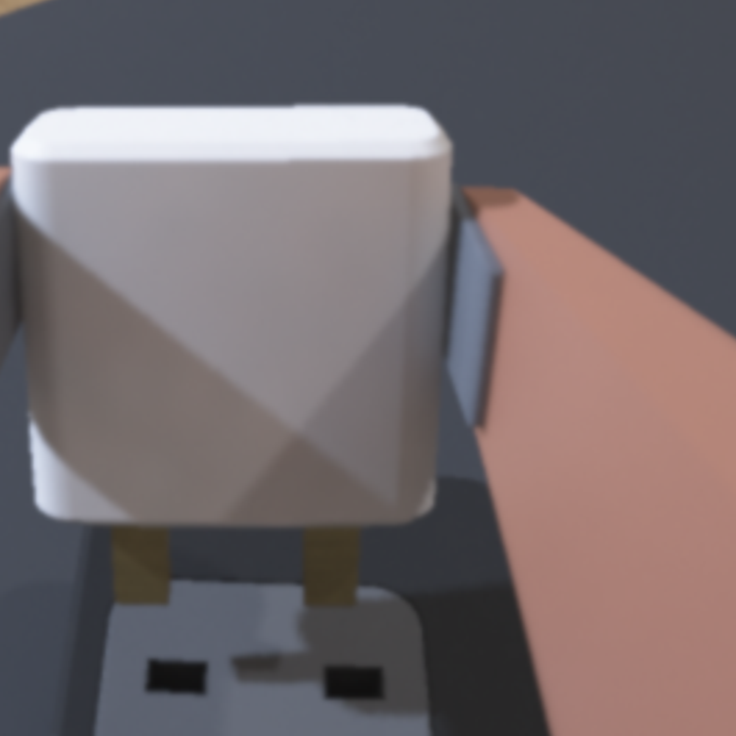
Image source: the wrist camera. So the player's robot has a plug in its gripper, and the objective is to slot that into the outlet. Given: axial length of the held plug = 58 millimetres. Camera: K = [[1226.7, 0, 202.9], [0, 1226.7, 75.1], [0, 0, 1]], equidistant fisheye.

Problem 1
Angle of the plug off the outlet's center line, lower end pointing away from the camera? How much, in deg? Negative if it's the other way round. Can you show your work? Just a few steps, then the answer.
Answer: Lower end at (236, 599)
50 mm back along its center line: (232, 201)
If it were straight, that would be at (257, 267)
The difference has a component of 82.0 px away from the camera
At about 5.82 px/mm, that's 82.0 / 5.82 = 14.1 mm
Its rear end leans asin(14.1 / 50) = 16° that way, so its lower end points towards the camera
Answer: -16
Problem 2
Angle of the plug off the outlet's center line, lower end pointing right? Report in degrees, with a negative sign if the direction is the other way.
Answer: 4
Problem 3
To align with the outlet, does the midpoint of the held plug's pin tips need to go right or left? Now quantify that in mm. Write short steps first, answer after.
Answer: Lower end at (236, 599), outlet at (265, 680)
Gap along the axis ≈ 12.3 mm
Pushed straight in, it lands at (232, 658)
Its miss has a component of 35.2 px left
Scale that way ≈ 8.03 px/mm
Offset = 35.2 / 8.03 = 4.4 mm
Answer: 4.4 mm right
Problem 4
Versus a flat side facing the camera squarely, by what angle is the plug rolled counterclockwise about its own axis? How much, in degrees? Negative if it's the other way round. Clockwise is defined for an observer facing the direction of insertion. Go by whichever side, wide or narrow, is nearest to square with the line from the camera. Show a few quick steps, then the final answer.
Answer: Across its lower end, its midline runs from (117, 597) to (355, 598)
Square to the camera, that would run from (117, 599) to (355, 597)
So it's rolled about 1° clockwise
Answer: -1
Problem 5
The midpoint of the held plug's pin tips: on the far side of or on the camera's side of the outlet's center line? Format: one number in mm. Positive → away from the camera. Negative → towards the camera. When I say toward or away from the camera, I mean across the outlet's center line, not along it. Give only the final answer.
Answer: 3.2
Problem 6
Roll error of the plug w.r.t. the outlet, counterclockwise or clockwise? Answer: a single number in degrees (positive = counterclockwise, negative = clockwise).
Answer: 0
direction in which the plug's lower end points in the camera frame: [0.02, 0.98, 0.19]
